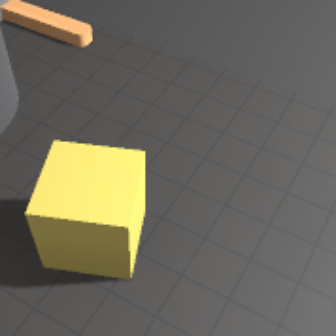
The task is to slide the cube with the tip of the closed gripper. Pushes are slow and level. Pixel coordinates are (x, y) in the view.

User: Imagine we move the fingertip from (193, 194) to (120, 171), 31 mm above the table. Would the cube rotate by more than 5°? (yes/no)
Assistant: yes
